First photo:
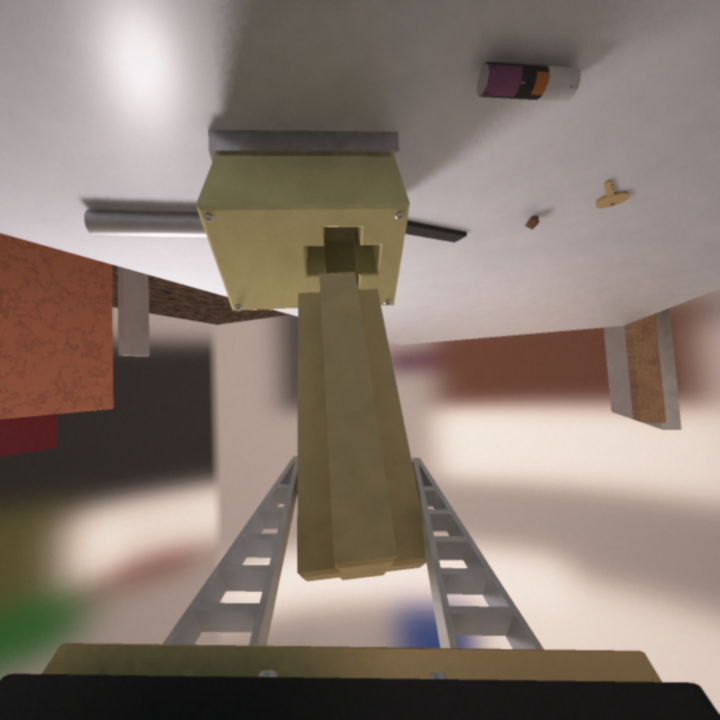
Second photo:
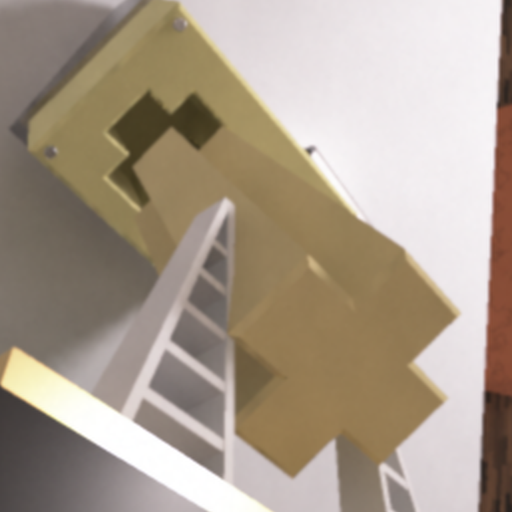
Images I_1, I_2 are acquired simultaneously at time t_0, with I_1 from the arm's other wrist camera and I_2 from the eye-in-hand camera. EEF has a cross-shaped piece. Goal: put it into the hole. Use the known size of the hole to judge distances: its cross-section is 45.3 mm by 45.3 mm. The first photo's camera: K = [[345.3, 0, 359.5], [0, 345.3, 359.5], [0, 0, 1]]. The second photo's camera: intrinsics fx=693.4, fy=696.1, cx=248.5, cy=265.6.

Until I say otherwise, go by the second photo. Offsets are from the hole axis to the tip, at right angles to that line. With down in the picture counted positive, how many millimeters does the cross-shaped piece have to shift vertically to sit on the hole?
-3.5 mm
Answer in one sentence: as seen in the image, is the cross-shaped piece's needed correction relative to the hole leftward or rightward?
Its needed correction is leftward.
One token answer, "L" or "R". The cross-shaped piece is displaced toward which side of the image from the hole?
R
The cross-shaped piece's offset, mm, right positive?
2.4 mm
